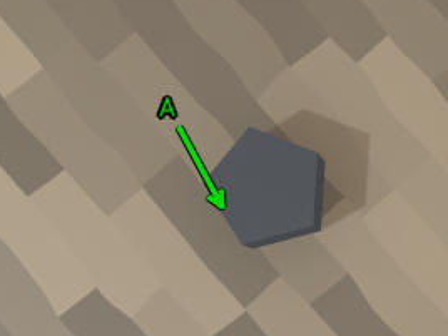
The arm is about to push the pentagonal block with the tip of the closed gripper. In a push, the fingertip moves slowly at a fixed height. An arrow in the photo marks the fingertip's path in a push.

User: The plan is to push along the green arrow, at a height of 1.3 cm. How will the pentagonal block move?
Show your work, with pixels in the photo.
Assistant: The push goes from [179, 128] to [221, 206].
In the photo, it goes mostly down.
The center of mass is at [270, 190].
The push's line passes left of the center of mass.
Pushing down, left of the center of mass, turns it counterclockwise.
Answer: It slides, and turns counterclockwise by about 40° (seen from above).
